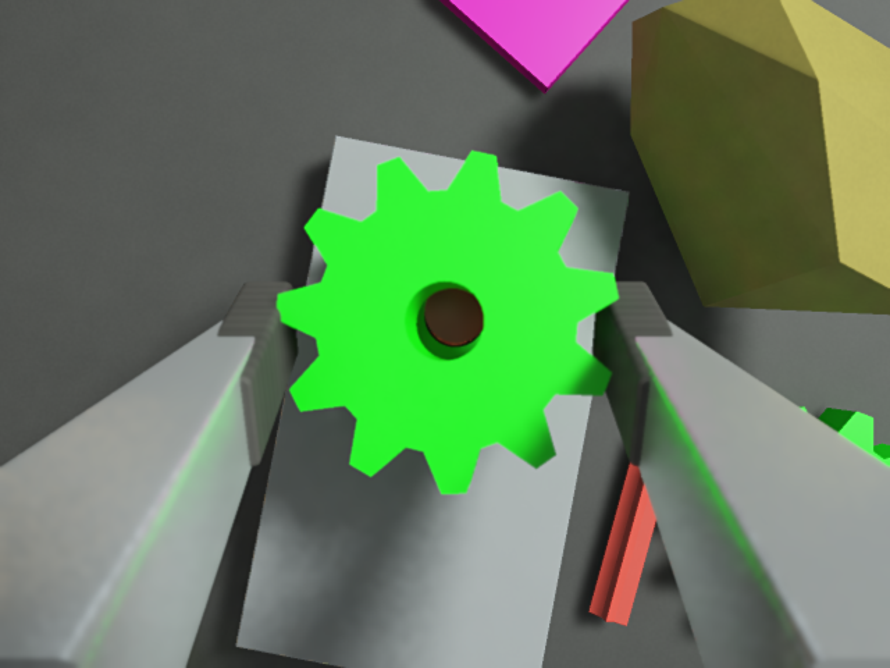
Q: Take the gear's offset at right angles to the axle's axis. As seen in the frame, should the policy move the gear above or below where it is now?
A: Above
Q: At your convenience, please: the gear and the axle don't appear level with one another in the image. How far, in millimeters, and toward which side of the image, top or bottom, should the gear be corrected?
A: Toward the top, 2.5 mm
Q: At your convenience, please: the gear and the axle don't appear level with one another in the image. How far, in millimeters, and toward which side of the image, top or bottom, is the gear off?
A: Toward the bottom, 2.5 mm
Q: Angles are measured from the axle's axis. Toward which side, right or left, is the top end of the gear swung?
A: left
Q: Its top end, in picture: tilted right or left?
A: left
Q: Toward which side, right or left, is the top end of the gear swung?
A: left
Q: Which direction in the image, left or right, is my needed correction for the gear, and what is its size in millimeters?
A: Right, 0.9 mm
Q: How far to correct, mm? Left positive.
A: -0.9 mm
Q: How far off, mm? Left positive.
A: 0.9 mm
